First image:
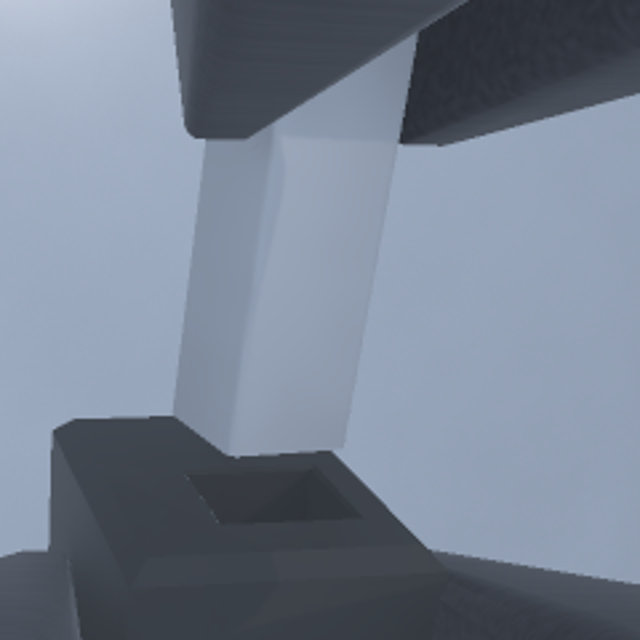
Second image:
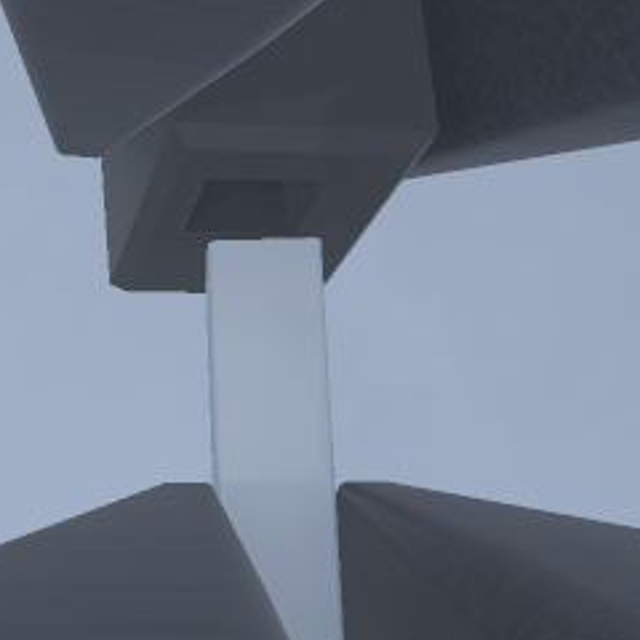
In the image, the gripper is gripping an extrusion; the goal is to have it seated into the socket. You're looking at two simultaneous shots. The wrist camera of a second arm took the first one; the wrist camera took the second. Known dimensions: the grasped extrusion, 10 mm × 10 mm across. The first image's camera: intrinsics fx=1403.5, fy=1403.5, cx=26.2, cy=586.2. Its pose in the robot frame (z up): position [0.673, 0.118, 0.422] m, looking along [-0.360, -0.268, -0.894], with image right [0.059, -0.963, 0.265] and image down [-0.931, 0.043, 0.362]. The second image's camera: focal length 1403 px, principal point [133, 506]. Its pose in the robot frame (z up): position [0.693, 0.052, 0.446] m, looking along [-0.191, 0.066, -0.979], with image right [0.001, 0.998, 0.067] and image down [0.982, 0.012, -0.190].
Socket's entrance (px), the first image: [269, 493]
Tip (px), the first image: [256, 430]
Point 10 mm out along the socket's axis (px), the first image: [282, 367]
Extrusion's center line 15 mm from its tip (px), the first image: [285, 232]
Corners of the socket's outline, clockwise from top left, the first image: [186, 471], [311, 466], [358, 516], [222, 522]
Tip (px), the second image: [261, 264]
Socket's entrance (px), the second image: [249, 210]
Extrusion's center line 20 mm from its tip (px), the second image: [270, 473]
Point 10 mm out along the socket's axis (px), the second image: [260, 312]
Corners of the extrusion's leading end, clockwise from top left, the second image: [207, 240], [321, 237], [311, 285], [205, 288]
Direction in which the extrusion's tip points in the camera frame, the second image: [-0.02, -0.96, 0.27]
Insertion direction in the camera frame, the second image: [-0.07, -0.96, 0.26]
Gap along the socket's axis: 4.6 mm
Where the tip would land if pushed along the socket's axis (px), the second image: [256, 217]
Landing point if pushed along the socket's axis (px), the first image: [250, 486]
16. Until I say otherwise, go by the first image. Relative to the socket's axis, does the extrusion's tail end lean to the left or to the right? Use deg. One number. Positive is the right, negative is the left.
3
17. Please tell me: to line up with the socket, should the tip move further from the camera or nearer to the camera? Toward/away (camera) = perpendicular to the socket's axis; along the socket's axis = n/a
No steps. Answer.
Nearer
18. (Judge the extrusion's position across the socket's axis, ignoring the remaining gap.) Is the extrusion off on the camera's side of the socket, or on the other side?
the other side
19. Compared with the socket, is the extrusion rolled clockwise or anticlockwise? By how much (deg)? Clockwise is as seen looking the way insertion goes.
12° anticlockwise
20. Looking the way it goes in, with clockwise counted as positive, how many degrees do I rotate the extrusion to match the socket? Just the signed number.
+12
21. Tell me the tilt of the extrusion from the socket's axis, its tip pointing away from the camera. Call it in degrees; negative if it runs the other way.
-1
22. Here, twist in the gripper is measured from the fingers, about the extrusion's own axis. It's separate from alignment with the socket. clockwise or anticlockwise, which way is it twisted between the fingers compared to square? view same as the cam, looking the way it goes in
anticlockwise
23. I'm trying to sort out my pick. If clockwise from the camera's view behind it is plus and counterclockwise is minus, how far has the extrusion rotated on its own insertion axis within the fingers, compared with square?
-3°
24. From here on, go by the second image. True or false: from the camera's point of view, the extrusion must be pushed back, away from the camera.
False
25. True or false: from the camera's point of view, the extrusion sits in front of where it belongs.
False
